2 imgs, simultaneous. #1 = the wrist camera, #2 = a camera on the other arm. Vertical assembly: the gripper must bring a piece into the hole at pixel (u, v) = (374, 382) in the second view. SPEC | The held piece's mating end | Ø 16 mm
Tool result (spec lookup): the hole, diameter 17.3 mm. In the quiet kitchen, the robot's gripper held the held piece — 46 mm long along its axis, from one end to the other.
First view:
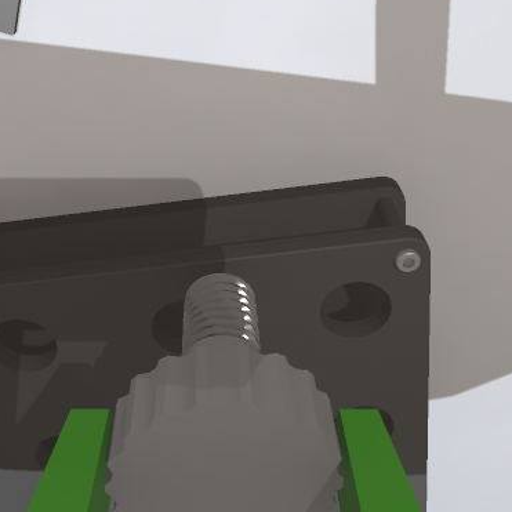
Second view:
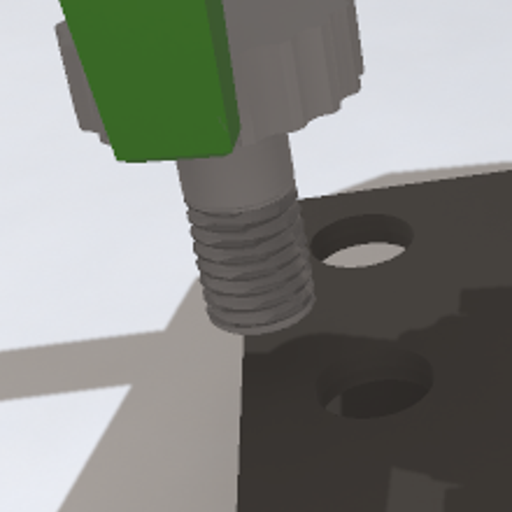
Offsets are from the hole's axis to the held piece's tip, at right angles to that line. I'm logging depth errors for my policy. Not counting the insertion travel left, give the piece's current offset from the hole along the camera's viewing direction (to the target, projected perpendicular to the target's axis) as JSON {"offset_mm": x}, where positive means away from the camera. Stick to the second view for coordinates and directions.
{"offset_mm": 11.6}
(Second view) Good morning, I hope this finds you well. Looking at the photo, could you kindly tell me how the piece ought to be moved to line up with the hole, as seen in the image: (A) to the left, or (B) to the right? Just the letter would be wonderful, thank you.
B
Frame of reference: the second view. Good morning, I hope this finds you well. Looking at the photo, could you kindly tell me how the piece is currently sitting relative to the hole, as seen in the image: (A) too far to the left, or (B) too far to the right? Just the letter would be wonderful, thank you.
A
